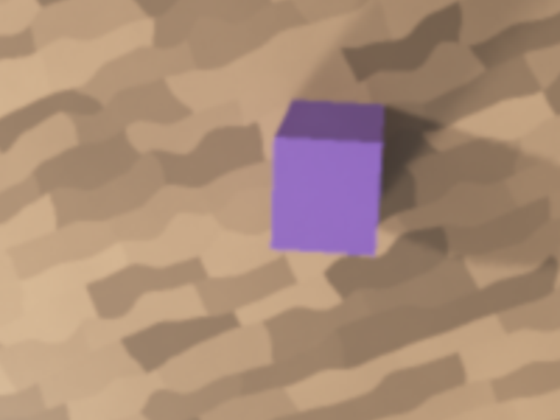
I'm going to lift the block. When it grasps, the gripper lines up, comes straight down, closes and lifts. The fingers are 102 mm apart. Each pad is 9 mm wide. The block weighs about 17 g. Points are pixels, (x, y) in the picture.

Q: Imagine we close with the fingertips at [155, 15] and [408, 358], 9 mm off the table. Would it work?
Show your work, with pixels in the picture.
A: Way in: clear.
The fingers overlap it by 24 mm from their tips.
They meet a corner or a slope.
That's too steep for friction to hold.
Answer: No.
